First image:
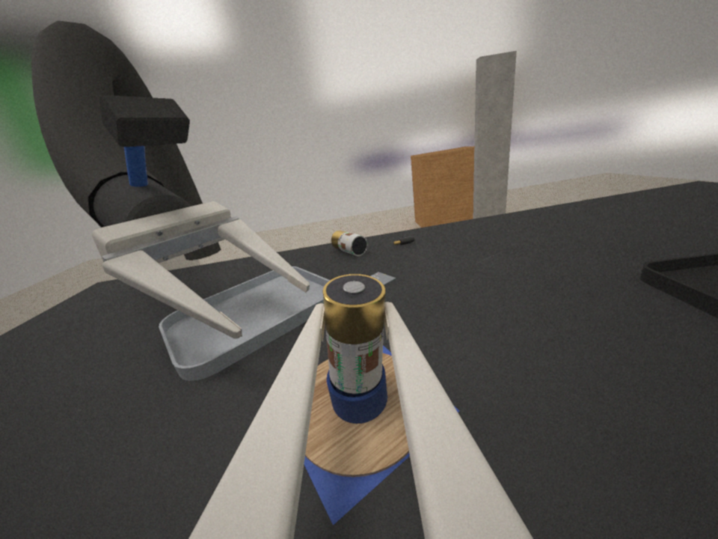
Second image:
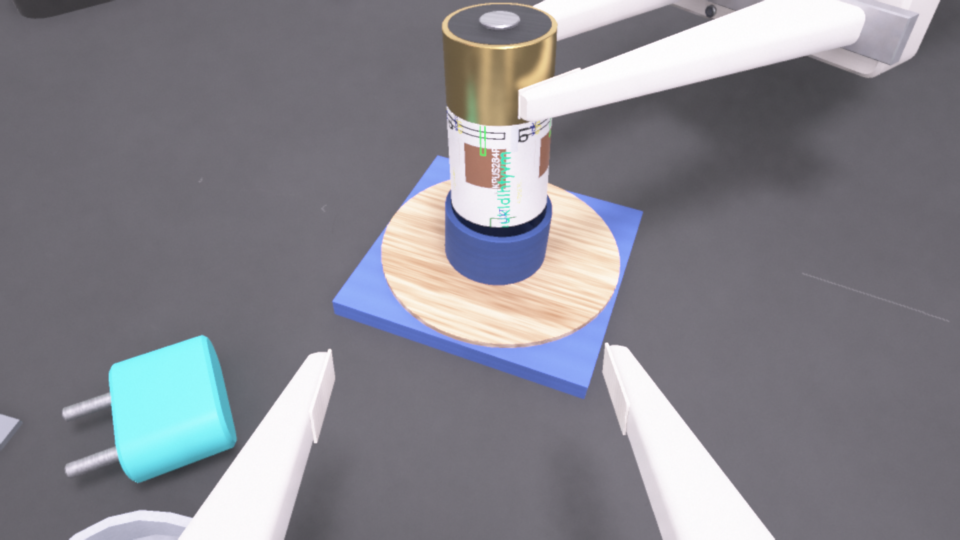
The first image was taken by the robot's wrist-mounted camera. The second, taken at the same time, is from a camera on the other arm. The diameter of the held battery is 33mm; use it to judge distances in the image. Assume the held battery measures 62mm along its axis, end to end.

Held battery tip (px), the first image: (355, 371)
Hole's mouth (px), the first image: (355, 374)
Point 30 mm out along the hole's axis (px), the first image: (349, 338)
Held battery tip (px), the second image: (499, 198)
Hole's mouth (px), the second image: (499, 204)
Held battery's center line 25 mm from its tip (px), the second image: (499, 134)
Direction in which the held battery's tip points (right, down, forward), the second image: [0.02, 0.74, 0.67]
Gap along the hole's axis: 2.6 mm
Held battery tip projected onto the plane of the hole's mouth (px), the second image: (498, 203)
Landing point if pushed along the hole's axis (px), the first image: (356, 374)
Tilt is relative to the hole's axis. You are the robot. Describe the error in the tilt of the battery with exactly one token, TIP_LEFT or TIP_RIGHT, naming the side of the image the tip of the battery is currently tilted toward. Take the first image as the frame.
TIP_LEFT
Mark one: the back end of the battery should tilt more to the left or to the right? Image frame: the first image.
left
